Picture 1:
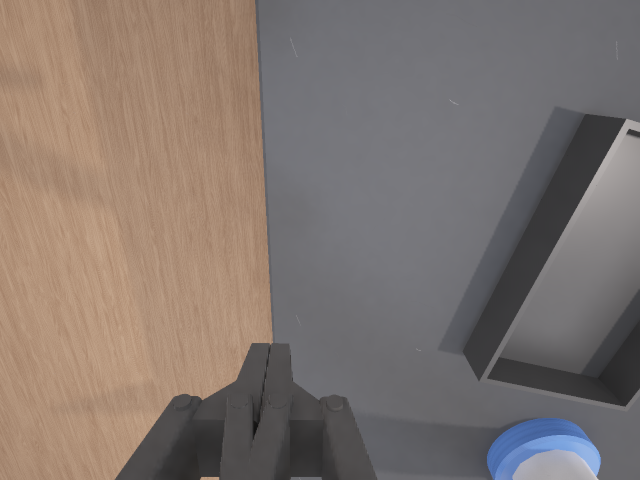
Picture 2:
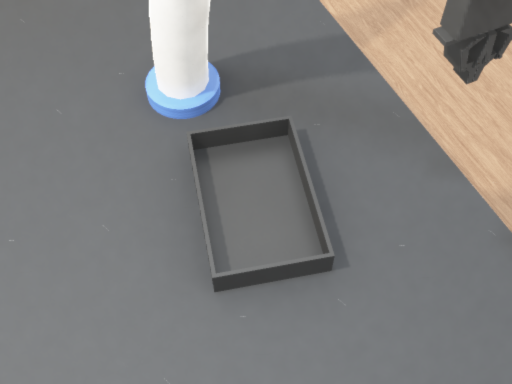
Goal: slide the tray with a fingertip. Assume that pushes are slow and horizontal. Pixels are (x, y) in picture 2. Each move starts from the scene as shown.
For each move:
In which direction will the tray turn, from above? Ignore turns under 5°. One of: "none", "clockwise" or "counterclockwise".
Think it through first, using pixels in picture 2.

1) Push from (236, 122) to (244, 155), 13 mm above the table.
Center of mass: (255, 201)
The line of the push goes through the center of mass.
That leaves almost no lever to turn it.
Answer: none

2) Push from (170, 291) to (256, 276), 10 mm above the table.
Center of mass: (255, 201)
Looking along the push, its line passes 88 mm right of the center of mass.
Pushing on the right turns it counterclockwise.
Answer: counterclockwise

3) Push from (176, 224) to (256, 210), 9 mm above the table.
Center of mass: (255, 201)
Looking along the push, its line passes 12 mm right of the center of mass.
Pushing on the right turns it counterclockwise.
Answer: counterclockwise

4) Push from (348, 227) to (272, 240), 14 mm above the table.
Center of mass: (255, 201)
Looking along the push, its line passes 54 mm left of the center of mass.
Pushing on the left turns it clockwise.
Answer: clockwise

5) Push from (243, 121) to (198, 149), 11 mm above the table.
Center of mass: (255, 201)
Looking along the push, its line passes 94 mm right of the center of mass.
Pushing on the right turns it counterclockwise.
Answer: counterclockwise
